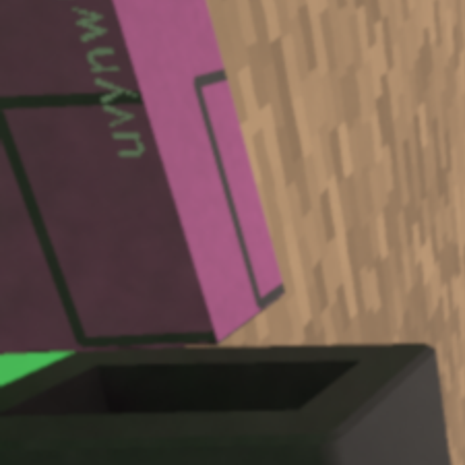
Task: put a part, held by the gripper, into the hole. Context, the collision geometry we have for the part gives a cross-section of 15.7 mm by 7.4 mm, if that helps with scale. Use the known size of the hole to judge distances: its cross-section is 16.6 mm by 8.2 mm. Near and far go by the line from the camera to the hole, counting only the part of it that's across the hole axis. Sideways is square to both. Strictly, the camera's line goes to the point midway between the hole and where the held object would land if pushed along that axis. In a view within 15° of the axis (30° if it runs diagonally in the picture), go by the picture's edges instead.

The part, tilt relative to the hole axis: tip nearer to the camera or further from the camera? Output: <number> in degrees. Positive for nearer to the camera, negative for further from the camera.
-4
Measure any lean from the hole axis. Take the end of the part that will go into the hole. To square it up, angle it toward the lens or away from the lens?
Toward the lens
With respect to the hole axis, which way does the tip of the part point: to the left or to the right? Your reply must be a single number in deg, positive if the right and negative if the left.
5
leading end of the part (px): (115, 326)
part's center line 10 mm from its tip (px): (55, 154)
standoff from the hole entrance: 4.1 mm
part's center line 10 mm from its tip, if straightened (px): (74, 150)
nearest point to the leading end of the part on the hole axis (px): (176, 320)
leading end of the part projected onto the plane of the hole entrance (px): (131, 393)
